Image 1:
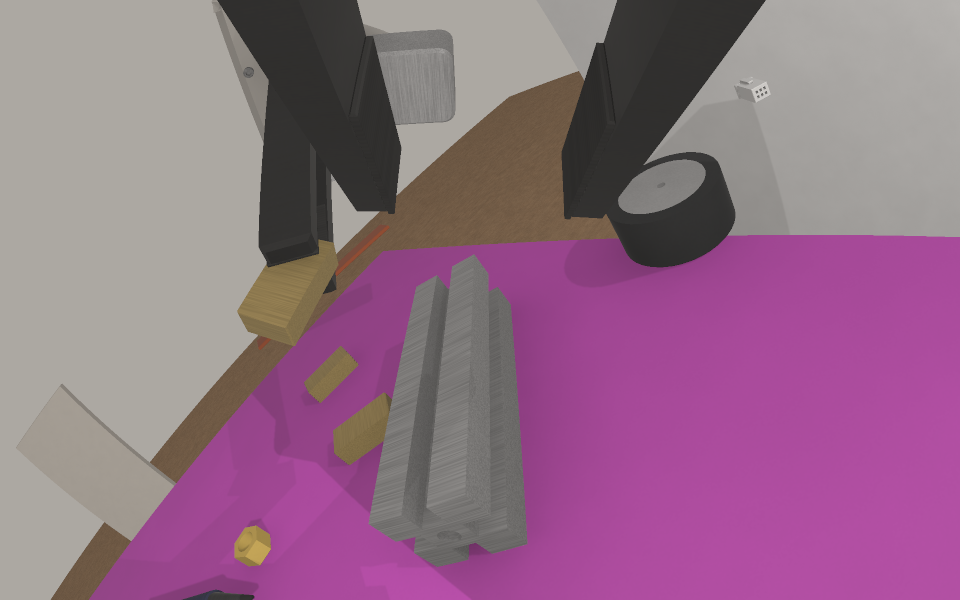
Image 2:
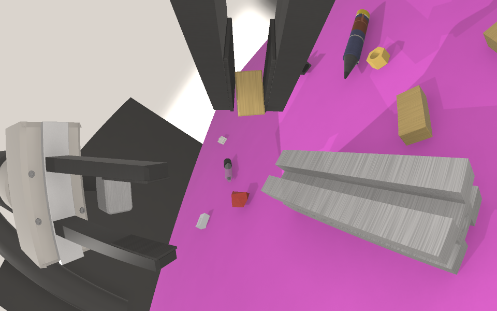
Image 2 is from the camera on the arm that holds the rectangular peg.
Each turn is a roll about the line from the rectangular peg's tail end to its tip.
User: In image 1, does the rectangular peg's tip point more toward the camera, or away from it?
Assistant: toward
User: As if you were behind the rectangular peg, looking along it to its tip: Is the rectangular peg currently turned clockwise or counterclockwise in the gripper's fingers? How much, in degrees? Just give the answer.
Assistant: counterclockwise, 6°
